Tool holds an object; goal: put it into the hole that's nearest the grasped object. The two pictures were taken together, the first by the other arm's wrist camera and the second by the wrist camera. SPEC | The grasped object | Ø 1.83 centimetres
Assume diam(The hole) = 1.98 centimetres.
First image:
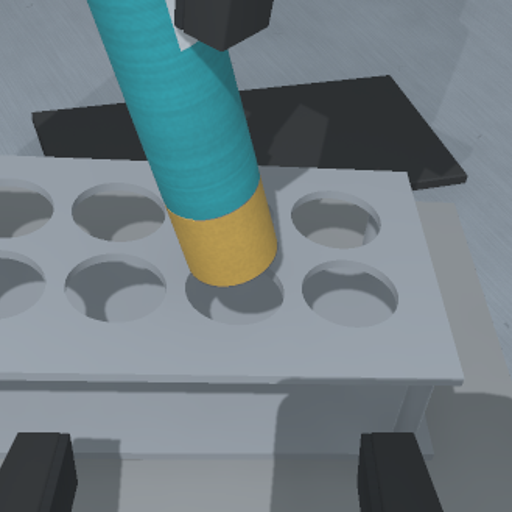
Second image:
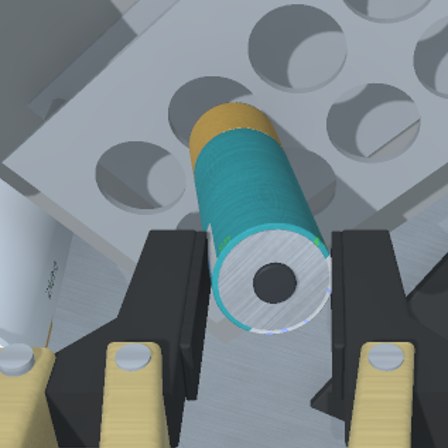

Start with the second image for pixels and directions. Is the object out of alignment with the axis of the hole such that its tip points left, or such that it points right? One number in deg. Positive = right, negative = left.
-7
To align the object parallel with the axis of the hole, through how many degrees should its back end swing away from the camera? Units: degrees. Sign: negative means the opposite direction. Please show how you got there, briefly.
Tip at [233, 144]
50 mm back along its center line: [262, 240]
If it were straight, that would be at [213, 309]
The difference has a component of 64.9 px closer to the camera
At about 4.59 px/mm, that's 64.9 / 4.59 = 14.1 mm
Its back end leans asin(14.1 / 50) = 16° that way, so its tip points farther from the camera
So: 16
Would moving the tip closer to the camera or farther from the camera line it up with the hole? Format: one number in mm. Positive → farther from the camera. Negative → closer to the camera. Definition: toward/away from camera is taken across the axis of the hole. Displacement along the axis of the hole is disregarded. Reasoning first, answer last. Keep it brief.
The second image: tip at [233, 144], hole at [215, 117]
The first image: tip at [232, 253], hole at [234, 289]
Let g be the gap along the axis, d the offset away from the second image's camera, and s the offset to the right in the second image
s ≈ 4.4 mm
In the second image it looks 4.8 mm out along the axis: 0.54 g + 0.84 d - 0.02 s = 4.8
In the first image it looks -1.1 mm across the axis (right is positive): 0.71 d - 0.71 s = -1.1
Solving: g = 4.6 mm, d = 2.9 mm
So: -2.9
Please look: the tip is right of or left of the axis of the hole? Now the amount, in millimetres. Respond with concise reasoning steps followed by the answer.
Tip at [233, 144], hole at [215, 117]
Gap along the axis ≈ 4.7 mm
Pushed straight in, it lands at [234, 131]
Its miss has a component of 21.2 px right
Scale that way ≈ 4.8 px/mm
Offset = 21.2 / 4.8 = 4.4 mm
So: 4.4 mm right
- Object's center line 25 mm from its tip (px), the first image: [201, 154]
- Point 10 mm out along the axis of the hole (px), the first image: [238, 250]
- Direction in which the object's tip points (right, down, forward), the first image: [0.20, 0.53, 0.82]
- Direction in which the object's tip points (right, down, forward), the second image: [-0.17, -0.39, 0.90]
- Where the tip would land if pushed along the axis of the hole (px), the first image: [231, 272]
